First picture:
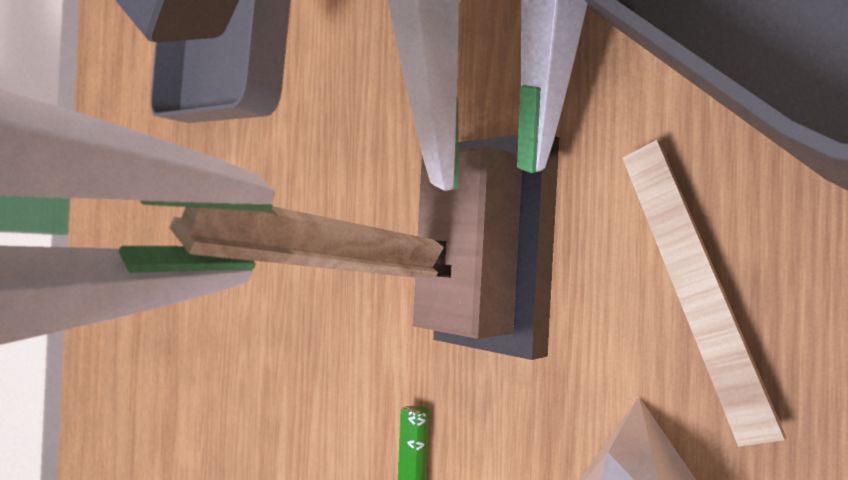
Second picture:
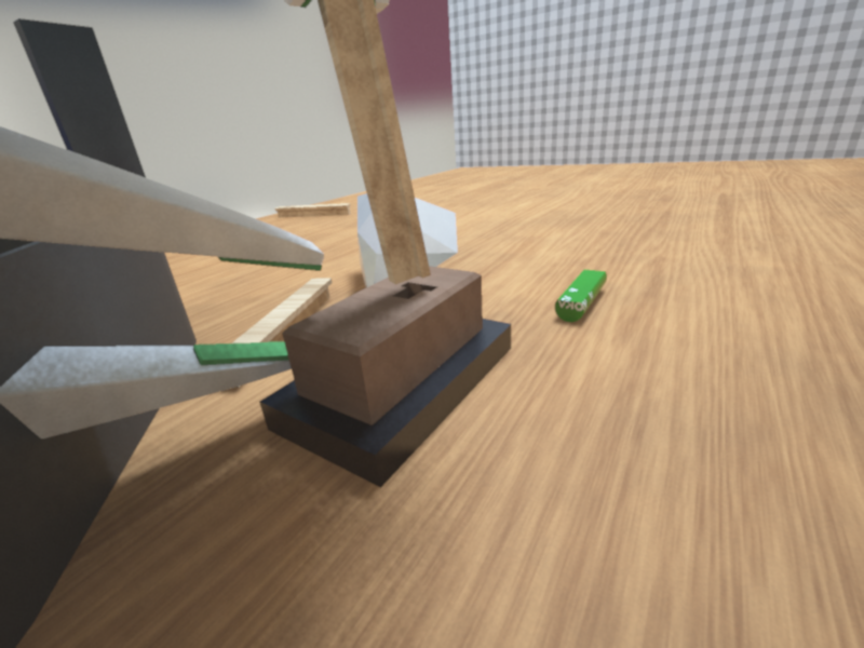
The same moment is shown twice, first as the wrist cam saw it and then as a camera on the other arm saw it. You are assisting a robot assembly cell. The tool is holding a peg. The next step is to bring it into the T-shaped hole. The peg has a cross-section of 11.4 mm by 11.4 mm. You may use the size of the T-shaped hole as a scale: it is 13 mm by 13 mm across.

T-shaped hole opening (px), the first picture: (438, 258)
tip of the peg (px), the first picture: (430, 257)
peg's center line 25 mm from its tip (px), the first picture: (383, 249)
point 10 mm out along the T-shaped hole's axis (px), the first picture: (418, 257)
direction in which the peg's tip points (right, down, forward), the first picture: [0.60, 0.11, 0.79]
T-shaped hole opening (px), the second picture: (411, 290)
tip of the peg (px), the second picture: (408, 277)
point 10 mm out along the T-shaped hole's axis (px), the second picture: (408, 261)
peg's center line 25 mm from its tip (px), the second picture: (389, 199)
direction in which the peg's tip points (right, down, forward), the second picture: [0.19, 0.88, 0.43]
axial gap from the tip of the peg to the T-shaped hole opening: 4.8 mm
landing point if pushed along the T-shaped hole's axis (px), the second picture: (409, 290)
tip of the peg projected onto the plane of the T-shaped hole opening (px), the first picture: (439, 257)
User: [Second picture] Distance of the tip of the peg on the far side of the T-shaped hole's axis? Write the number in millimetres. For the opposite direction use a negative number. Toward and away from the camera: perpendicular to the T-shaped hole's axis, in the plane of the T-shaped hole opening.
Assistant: 0.2
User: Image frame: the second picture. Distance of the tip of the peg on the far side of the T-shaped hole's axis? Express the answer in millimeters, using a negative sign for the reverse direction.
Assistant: 0.2
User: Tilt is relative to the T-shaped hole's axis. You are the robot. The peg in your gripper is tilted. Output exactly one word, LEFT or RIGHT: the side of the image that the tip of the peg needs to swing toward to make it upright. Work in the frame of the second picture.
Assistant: LEFT
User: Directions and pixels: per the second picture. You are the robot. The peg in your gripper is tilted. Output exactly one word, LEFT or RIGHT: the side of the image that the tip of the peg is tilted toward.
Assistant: RIGHT
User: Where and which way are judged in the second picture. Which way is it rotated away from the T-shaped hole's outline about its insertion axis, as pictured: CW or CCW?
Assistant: CW
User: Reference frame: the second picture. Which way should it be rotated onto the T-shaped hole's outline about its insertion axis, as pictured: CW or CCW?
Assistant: CCW
